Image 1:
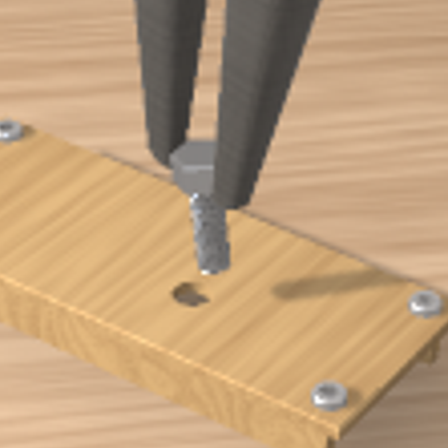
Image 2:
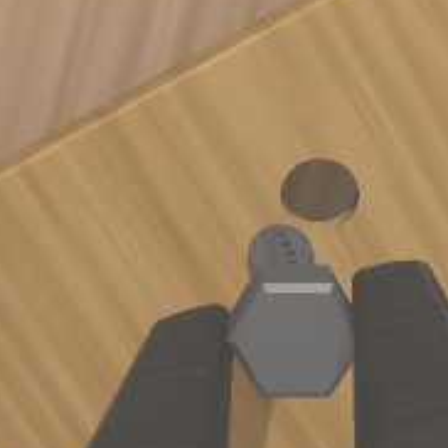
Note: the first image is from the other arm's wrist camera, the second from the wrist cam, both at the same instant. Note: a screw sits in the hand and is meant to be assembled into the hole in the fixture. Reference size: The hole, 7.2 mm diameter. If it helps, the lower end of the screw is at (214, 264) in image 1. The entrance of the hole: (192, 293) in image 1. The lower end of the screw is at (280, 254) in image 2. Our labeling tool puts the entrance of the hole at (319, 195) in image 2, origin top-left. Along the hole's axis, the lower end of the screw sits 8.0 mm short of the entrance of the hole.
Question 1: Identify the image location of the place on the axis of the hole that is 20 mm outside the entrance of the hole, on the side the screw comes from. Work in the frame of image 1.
(193, 199)
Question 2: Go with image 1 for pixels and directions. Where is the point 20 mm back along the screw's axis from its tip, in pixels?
(203, 168)
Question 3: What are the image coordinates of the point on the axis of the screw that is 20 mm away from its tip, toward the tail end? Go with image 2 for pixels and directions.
(294, 329)
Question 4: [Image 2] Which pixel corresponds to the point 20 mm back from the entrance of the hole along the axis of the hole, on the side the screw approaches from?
(327, 284)
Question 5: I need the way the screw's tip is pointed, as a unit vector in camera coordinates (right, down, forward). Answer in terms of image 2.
[-0.04, -0.33, 0.94]
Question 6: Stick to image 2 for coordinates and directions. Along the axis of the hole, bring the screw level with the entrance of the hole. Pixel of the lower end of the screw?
(278, 220)
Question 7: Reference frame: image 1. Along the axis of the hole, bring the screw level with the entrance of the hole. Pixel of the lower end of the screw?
(213, 301)
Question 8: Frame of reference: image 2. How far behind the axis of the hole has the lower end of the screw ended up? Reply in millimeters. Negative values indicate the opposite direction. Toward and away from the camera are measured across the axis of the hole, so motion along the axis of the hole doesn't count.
2
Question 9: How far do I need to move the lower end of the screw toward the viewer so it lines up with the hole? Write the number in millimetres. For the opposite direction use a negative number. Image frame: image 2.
2
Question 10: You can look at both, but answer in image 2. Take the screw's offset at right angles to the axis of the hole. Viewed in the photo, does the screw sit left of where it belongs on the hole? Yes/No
Yes
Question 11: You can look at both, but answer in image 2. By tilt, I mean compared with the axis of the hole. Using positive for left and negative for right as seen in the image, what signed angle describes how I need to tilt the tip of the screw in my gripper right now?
-3°
